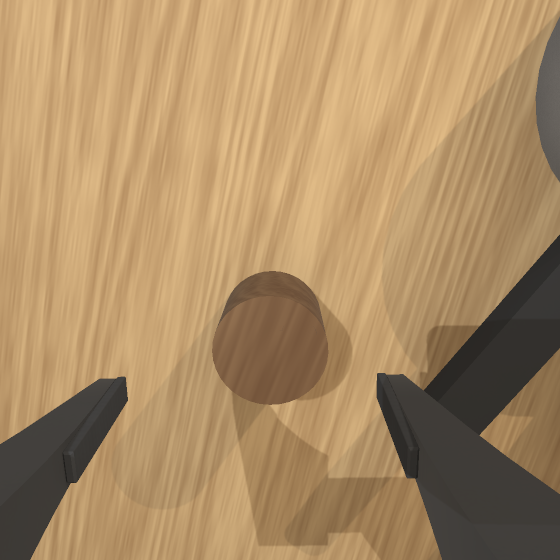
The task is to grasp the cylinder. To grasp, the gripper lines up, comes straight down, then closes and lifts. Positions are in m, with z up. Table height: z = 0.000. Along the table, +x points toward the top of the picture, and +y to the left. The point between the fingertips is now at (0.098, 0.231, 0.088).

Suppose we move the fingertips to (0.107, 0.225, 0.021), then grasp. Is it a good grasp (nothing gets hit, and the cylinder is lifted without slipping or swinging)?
No.

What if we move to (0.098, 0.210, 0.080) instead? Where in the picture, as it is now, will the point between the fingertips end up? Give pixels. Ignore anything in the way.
(324, 374)

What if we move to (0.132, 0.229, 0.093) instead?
(257, 269)

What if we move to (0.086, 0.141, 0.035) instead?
(499, 354)

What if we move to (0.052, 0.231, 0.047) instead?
(259, 451)
